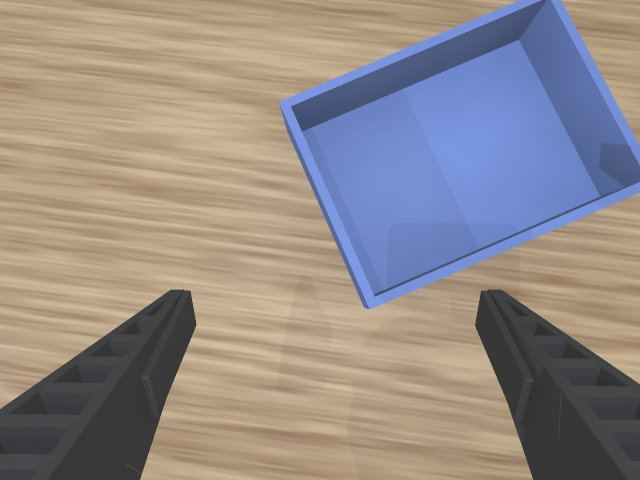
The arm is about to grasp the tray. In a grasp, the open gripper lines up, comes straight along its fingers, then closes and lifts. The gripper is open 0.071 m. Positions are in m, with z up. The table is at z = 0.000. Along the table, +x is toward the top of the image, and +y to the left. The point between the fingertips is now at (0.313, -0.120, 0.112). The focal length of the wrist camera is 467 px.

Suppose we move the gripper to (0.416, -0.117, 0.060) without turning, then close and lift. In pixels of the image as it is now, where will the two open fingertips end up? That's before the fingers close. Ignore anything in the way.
(235, 38) and (417, 35)

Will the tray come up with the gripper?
No

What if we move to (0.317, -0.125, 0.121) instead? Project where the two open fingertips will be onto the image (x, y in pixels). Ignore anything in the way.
(202, 291) and (509, 291)

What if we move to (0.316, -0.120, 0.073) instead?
(229, 294) and (440, 294)

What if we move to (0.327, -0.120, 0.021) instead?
(255, 271) and (414, 271)

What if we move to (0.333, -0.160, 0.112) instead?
(349, 225) and (633, 224)

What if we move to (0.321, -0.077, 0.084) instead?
(85, 279) and (308, 279)

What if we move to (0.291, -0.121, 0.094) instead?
(213, 383) and (463, 385)

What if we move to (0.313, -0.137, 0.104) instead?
(265, 306) and (532, 307)
